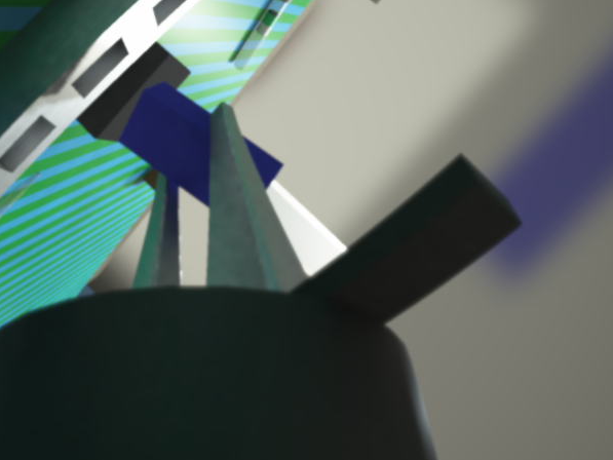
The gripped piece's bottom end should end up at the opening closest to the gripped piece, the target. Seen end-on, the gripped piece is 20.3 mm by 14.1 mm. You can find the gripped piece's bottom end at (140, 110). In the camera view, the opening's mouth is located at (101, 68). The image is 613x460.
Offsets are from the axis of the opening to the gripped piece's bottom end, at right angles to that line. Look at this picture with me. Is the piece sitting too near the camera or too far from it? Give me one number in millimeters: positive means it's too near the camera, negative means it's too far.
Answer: -9.9 mm
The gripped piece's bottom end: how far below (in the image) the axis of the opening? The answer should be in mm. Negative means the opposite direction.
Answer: 1.2
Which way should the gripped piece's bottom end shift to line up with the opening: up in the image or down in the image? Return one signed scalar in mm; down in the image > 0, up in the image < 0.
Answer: -1.2
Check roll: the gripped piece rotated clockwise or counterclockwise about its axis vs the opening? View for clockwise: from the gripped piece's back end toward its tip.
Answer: counterclockwise
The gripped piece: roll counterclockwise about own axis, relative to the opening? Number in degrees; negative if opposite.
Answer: 35.1
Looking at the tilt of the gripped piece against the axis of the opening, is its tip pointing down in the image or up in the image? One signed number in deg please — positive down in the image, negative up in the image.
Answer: 7.8
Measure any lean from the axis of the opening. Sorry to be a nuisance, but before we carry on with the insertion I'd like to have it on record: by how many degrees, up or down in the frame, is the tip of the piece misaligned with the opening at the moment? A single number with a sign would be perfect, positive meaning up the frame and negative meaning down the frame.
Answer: -7.8°
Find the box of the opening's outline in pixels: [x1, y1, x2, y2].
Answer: [70, 35, 130, 99]
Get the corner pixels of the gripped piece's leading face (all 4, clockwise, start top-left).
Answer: (143, 89), (164, 80), (138, 129), (117, 141)
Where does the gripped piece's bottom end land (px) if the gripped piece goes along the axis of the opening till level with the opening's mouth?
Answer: (108, 79)
